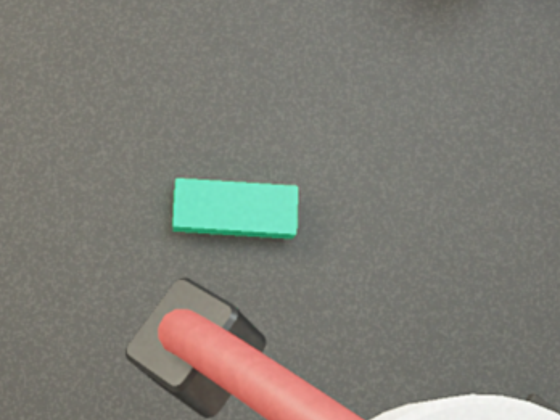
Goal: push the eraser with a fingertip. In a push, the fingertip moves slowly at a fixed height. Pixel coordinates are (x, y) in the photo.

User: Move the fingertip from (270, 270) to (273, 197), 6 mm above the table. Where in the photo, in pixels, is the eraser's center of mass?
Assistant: (234, 208)

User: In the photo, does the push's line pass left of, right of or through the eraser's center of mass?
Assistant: Right of it

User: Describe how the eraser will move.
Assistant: It slides, and turns counterclockwise by about 40° (seen from above).
